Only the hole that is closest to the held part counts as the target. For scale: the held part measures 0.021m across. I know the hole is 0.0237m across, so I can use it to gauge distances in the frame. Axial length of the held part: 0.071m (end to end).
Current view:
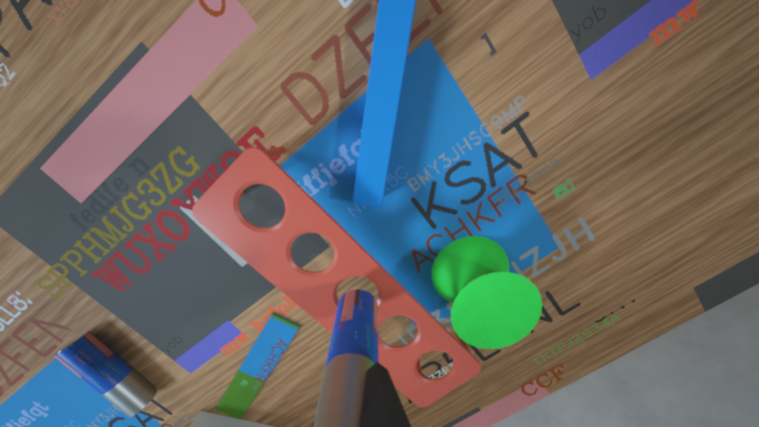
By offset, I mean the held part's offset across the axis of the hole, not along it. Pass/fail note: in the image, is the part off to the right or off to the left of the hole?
Off to the right
